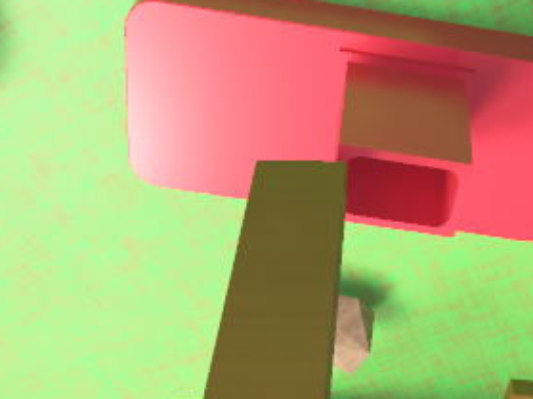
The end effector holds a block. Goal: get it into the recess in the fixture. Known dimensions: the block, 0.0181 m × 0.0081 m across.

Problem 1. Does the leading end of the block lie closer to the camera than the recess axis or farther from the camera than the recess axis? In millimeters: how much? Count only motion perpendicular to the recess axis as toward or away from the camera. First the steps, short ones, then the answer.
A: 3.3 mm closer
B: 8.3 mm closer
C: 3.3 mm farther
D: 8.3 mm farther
Tip at (302, 178), recess at (398, 192)
Gap along the axis ≈ 3.2 mm
Pushed straight in, it lands at (303, 170)
Its miss has a component of 14.6 px closer to the camera
Scale that way ≈ 4.39 px/mm
Offset = 14.6 / 4.39 = 3.3 mm
Answer: A

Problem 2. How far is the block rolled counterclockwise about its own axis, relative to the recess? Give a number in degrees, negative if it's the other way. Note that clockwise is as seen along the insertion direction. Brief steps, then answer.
Across its tip, its midline runs from (257, 177) to (347, 178)
Matched to the recess, that would run from (257, 171) to (346, 185)
So it's rolled about 9° counterclockwise
Answer: 9

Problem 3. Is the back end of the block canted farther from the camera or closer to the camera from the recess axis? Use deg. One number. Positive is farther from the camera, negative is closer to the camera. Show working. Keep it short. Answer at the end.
If it were straight, the block would be seen about 30° from end-on
It's seen about 30° from end-on
Its back end leans 30 - 30 = 0°
Answer: 0

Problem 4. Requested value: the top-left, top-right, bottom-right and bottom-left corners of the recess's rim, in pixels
(346, 154), (462, 171), (447, 229), (337, 212)

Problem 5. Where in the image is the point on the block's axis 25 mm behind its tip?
(291, 249)

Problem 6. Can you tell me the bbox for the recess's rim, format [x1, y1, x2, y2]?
[337, 154, 462, 229]
